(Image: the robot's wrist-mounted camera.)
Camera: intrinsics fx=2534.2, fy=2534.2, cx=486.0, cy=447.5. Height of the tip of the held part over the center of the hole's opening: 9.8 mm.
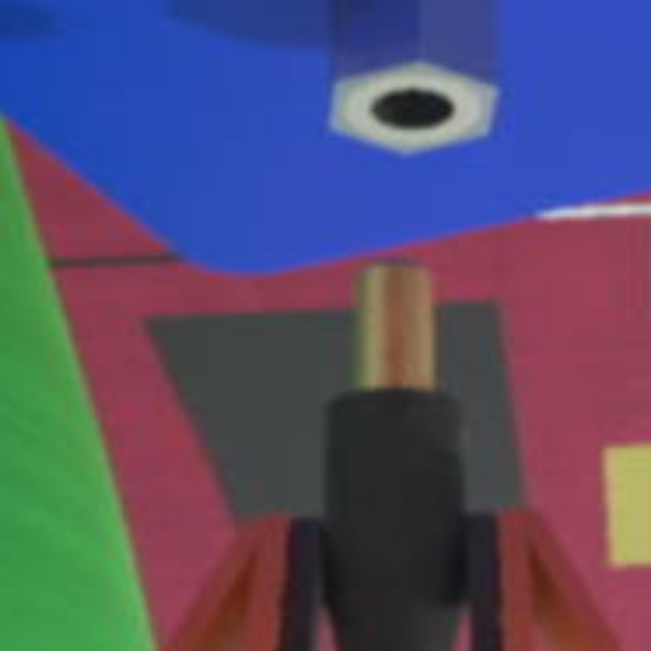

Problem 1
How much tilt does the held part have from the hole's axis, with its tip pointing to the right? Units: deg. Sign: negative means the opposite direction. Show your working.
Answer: Tip at x=393, y=267
20 mm back along its center line: x=394, y=531
If it were straight, that would be at x=396, y=526
The difference has a component of 1.7 px to the left
At about 14.3 px/mm, that's 1.7 / 14.3 = 0.1 mm
Its tail end leans asin(0.1 / 20) = 0° that way
Answer: 0

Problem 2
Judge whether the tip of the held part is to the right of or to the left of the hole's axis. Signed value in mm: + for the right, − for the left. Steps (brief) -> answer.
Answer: Tip at x=393, y=267, hole at x=412, y=109
Gap along the axis ≈ 9.8 mm
Pushed straight in, it lands at x=392, y=148
Its miss has a component of 20.7 px to the left
Scale that way ≈ 13.69 px/mm
Offset = 20.7 / 13.69 = 1.5 mm
Answer: -1.5

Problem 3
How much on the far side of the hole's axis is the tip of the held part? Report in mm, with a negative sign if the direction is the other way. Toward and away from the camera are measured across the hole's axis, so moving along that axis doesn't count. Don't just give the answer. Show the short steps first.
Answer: Tip at x=393, y=267, hole at x=412, y=109
Gap along the axis ≈ 9.8 mm
Pushed straight in, it lands at x=392, y=148
Its miss has a component of 38.8 px further from the camera
Scale that way ≈ 6.7 px/mm
Offset = 38.8 / 6.7 = 5.8 mm
Answer: +5.8
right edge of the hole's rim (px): x=455, y=108
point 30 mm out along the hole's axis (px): x=418, y=498
